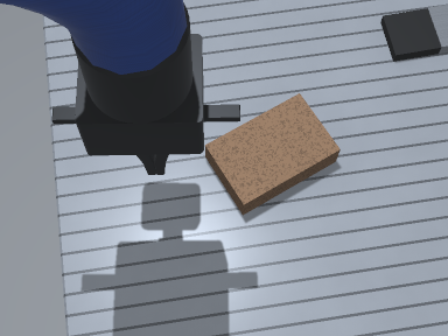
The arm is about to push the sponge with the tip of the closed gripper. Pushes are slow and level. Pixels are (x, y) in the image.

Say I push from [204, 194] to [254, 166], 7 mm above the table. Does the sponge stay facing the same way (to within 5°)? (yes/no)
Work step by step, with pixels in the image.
In the image, it goes mostly right.
The center of mass is at [271, 153].
The push's line passes through the center of mass.
Pushing right, through the center of mass, slides it with almost no turn.
Answer: yes
